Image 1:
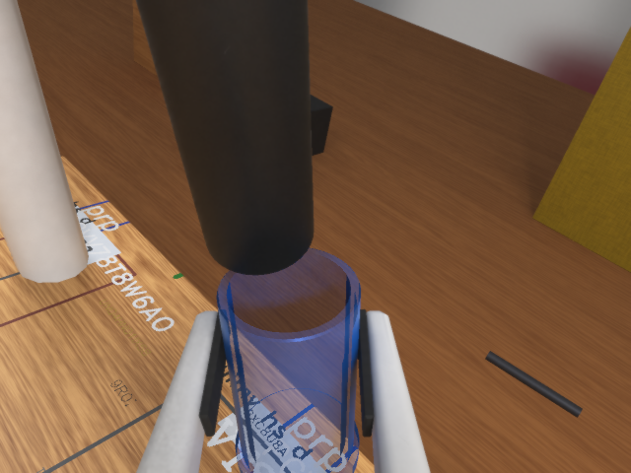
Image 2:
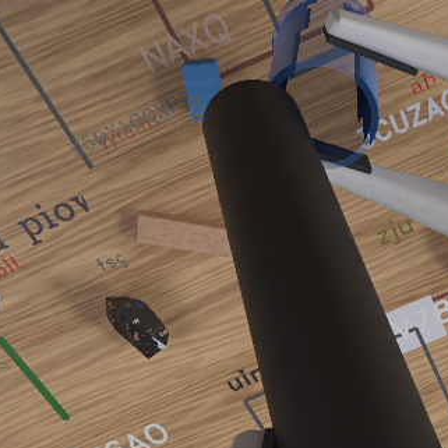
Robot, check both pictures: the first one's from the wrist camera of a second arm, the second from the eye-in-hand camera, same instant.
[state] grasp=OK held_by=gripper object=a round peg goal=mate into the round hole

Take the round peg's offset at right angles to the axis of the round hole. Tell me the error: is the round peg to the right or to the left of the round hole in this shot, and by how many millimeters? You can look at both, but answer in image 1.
To the left, 5.4 millimeters
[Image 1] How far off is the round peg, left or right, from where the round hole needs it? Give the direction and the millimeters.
5.4 mm left
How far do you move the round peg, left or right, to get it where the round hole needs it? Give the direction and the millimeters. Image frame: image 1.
5.4 mm right
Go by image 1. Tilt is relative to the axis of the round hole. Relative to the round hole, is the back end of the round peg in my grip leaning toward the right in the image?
No
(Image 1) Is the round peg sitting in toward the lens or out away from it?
out
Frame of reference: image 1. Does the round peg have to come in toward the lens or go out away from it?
in
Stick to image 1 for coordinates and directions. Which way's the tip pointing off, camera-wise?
Away from the camera.
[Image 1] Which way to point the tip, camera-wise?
Toward the camera.
